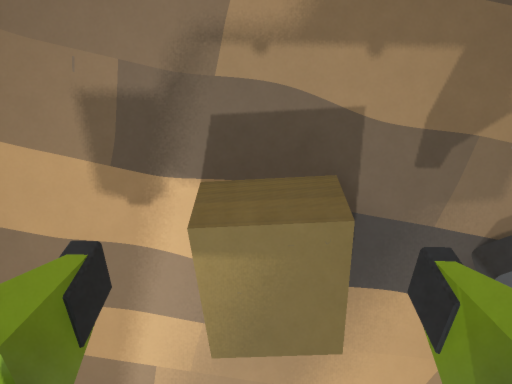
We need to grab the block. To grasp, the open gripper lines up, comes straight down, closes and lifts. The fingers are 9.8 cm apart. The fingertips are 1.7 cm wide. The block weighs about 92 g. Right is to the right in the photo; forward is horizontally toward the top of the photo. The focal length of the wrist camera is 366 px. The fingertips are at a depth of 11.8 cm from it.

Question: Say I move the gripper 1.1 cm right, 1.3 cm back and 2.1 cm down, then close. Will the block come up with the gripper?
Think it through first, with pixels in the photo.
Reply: Open fingertips: (161, 254) and (413, 258)
Their height above the table: 1.3 cm
Way in: clear.
The fingers overlap it by 1.7 cm from their tips.
Width at the pads: 5.2 cm
Once gripped, the pads press on it head-on.
Weight: about 92 g
Center of mass: (272, 269), 0.5 cm horizontally from the middle of where it's gripped
The pads can hold that.
Answer: Yes
